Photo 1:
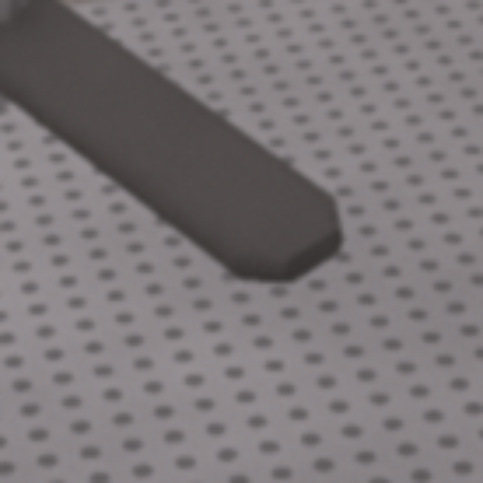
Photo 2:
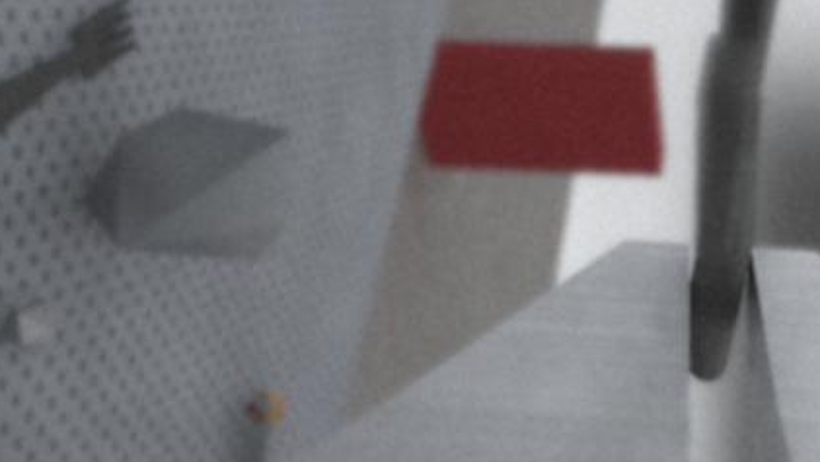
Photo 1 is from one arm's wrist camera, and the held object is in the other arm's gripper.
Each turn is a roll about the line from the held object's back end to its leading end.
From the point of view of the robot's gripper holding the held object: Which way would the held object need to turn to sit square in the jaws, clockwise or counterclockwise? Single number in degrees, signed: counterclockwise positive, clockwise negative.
8

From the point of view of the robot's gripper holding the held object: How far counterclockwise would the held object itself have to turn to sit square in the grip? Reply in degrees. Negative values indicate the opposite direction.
8

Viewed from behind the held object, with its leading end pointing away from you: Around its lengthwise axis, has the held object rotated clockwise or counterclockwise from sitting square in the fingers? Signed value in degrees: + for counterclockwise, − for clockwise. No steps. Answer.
-8

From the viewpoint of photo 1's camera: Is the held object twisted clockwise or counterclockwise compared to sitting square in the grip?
counterclockwise

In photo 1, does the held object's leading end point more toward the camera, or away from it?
toward
